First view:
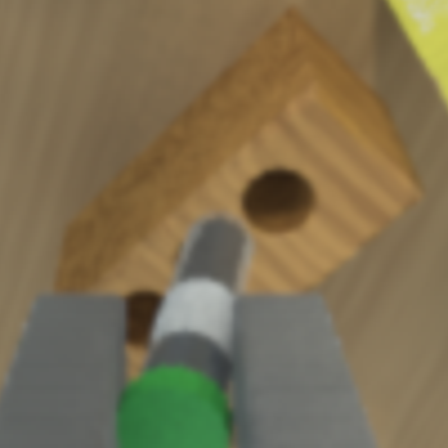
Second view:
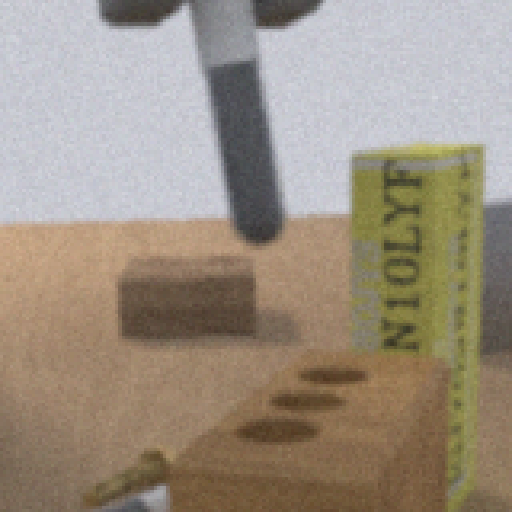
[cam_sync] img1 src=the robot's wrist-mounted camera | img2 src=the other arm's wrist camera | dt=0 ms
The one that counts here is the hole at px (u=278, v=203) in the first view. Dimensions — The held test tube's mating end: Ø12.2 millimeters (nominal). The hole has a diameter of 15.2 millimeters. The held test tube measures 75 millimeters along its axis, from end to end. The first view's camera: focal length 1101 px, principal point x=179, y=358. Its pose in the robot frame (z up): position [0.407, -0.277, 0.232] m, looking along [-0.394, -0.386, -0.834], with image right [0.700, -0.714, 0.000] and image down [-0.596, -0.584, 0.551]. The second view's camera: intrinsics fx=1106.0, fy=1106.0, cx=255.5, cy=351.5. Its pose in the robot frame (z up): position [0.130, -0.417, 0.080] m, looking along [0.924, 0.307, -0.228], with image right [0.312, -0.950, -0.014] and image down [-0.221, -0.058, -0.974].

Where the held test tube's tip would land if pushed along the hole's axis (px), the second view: x=265, y=375
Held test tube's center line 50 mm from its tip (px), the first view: x=191, y=353
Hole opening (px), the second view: x=333, y=374
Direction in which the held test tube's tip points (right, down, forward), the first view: [0.12, -0.44, 0.89]
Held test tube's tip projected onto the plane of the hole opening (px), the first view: x=217, y=174
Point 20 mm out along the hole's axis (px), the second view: x=333, y=280
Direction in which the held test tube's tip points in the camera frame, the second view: [0.18, 0.97, 0.17]
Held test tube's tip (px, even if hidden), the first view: x=221, y=234
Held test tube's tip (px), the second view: x=263, y=247
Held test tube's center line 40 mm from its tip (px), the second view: x=228, y=49
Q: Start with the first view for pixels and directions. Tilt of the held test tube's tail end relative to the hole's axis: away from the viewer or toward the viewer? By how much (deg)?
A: Toward, 8 degrees
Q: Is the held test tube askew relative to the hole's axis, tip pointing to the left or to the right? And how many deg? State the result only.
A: Right, 6 degrees
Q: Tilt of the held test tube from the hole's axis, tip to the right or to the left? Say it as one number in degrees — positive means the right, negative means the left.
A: 6
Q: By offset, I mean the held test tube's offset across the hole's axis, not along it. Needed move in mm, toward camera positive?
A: -8.4 mm
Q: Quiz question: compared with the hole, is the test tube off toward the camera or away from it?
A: Toward it
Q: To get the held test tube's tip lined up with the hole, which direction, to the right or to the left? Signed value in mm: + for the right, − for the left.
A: 11.7
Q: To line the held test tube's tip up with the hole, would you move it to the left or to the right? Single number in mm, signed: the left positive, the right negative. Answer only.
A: -11.7
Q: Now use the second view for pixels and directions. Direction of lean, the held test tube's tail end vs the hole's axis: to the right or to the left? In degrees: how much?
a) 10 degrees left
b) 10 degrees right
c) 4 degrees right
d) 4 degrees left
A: a
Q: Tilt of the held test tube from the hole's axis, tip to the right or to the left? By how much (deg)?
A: Right, 10 degrees
